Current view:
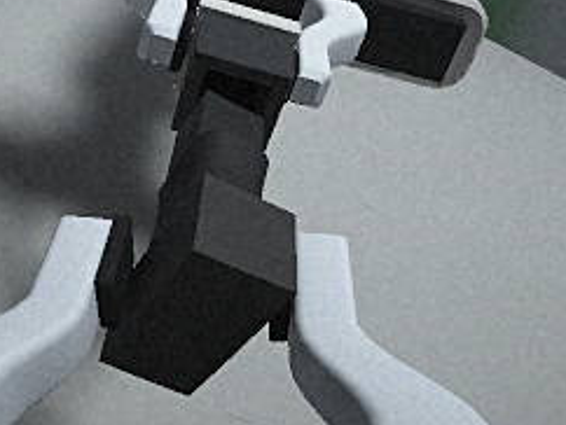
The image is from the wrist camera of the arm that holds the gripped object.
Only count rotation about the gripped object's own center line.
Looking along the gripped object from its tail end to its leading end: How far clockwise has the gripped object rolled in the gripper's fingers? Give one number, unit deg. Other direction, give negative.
28
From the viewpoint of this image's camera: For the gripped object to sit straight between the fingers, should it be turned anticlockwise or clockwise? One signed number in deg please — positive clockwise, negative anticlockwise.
-28
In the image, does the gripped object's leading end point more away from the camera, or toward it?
away
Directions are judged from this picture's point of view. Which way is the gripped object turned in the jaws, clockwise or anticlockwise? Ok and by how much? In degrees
28 degrees clockwise
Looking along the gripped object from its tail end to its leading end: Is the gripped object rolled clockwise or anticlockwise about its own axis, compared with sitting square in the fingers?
clockwise
